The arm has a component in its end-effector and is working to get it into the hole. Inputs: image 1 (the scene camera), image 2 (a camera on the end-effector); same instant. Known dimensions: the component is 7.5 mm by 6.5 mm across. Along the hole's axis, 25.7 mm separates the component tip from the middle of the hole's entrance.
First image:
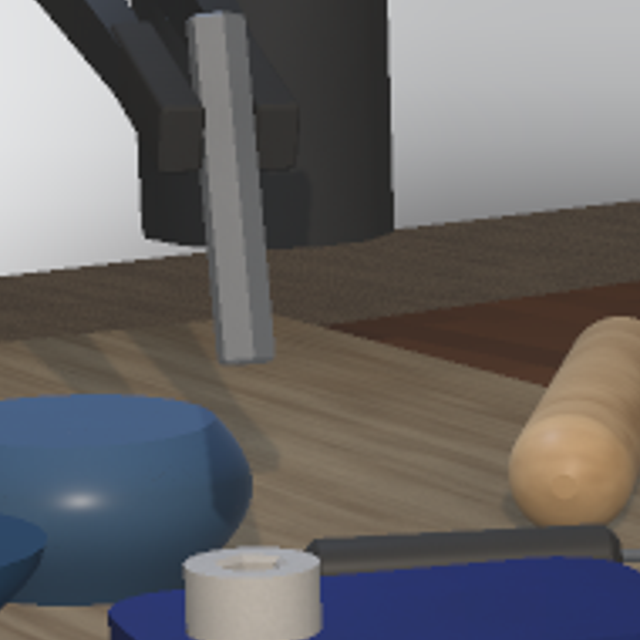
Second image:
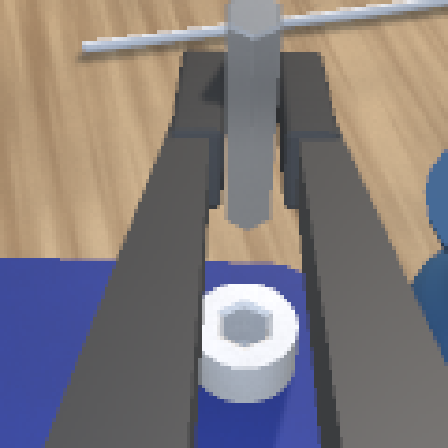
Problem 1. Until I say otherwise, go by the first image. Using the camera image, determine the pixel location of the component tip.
[246, 363]
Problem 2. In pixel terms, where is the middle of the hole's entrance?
[251, 562]
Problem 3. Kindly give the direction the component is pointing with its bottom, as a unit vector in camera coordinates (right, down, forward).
[0.08, 1.00, 0.05]
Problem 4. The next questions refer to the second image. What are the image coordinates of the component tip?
[247, 210]
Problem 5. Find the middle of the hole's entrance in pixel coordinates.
[244, 323]
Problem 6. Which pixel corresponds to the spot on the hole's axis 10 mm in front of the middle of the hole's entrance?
[246, 281]
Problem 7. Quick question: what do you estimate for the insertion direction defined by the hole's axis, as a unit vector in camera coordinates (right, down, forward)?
[-0.01, 0.81, 0.59]
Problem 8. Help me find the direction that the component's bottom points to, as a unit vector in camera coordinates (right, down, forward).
[0.00, 0.64, 0.76]
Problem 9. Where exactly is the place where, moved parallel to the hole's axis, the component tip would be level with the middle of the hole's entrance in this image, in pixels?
[243, 324]
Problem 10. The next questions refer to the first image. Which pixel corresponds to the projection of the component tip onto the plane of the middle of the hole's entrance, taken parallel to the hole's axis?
[253, 562]
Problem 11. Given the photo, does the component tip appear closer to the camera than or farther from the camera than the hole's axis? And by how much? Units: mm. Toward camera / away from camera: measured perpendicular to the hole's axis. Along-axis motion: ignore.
0.3 mm farther
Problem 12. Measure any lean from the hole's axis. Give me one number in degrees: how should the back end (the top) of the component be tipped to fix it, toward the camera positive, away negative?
+13°
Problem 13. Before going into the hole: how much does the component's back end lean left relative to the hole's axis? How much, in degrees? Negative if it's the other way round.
3
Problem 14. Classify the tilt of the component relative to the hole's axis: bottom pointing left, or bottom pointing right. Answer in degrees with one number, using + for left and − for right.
-3
